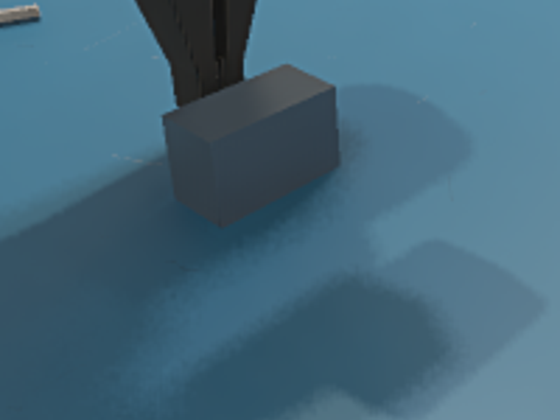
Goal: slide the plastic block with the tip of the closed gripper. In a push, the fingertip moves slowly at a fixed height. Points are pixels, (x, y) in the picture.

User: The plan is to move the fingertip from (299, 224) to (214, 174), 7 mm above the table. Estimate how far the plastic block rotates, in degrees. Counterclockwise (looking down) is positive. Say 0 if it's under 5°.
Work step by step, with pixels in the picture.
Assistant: In the picture, it goes mostly left.
The center of mass is at (255, 141). Projected to the push's height, it's at (258, 161).
The push's line passes below the center of mass.
Pushing left, below the center of mass, turns it clockwise.
Answer: -42
